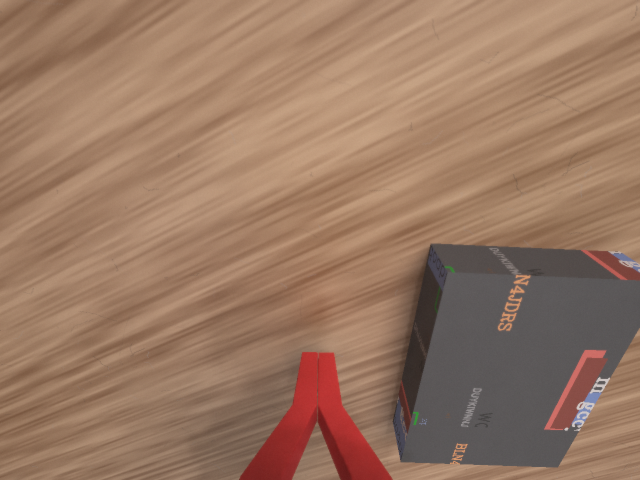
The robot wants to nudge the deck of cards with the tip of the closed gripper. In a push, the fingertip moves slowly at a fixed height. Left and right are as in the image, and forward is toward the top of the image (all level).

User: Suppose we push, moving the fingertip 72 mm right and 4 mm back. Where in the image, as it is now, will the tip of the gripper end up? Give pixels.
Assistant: [503, 368]

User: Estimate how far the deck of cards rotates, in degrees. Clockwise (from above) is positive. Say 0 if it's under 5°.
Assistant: 0

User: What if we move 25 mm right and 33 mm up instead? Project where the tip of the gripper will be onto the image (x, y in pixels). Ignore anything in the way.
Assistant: [400, 443]
